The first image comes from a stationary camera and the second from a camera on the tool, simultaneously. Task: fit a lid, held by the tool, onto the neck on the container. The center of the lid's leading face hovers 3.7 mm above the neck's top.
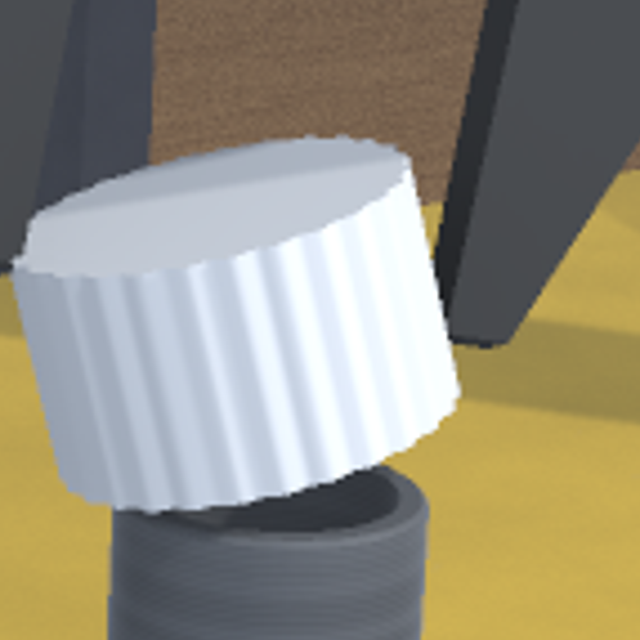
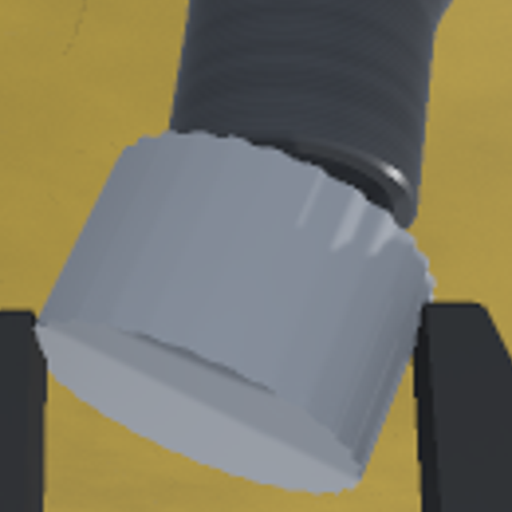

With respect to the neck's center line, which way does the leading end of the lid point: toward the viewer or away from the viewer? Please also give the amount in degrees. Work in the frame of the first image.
Away, 2 degrees
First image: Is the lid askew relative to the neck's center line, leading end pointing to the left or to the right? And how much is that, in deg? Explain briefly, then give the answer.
Leading end at (258, 429)
10 mm back along its center line: (226, 288)
If it were straight, that would be at (265, 284)
The difference has a component of 39.4 px to the left
At about 15.08 px/mm, that's 39.4 / 15.08 = 2.6 mm
Its tail end leans asin(2.6 / 10) = 15° that way, so its leading end points to the right
Answer: Right, 15 degrees
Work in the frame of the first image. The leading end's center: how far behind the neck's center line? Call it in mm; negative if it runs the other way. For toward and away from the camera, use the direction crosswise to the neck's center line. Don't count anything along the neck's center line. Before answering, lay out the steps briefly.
The first image: leading end at (258, 429), neck at (270, 489)
The second image: leading end at (271, 237), neck at (287, 204)
Let g be the gap along the axis, d the offset away from the first image's camera, and s the offset to the right in the first image
s ≈ -1.0 mm
In the first image it looks 3.9 mm out along the axis: 0.95 g + 0.32 d = 3.9
In the second image it looks 2.7 mm out along the axis: 0.89 g - 0.45 d + 0.06 s = 2.7
Solving: g = 3.7 mm, d = 1.2 mm
Answer: 1.2
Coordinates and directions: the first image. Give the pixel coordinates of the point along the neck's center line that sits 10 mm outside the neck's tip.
(278, 345)
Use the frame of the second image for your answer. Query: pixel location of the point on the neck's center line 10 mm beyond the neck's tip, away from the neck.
(272, 317)
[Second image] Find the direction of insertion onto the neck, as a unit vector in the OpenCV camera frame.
[0.13, -0.95, 0.29]
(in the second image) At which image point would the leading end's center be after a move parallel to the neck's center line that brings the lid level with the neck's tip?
(277, 195)
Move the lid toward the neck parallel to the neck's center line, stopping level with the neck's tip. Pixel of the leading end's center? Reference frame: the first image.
(255, 482)
